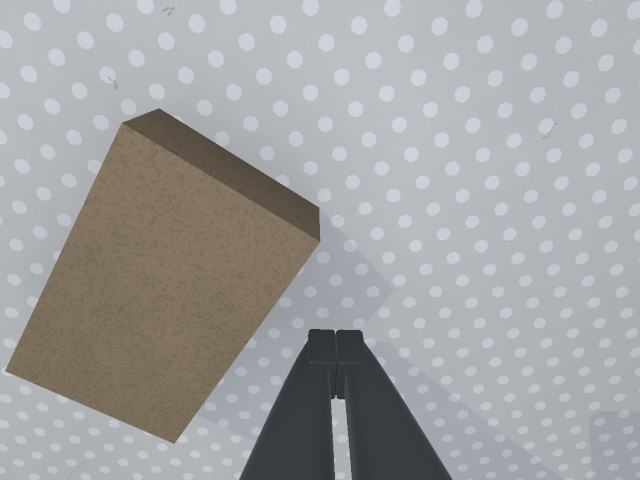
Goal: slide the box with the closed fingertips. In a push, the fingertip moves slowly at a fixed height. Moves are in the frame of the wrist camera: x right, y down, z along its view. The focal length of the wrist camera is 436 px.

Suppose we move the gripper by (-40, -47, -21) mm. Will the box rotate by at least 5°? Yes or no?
Yes

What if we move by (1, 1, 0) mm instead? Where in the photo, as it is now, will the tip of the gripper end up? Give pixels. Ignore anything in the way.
(337, 350)

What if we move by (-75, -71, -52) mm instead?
(15, 89)
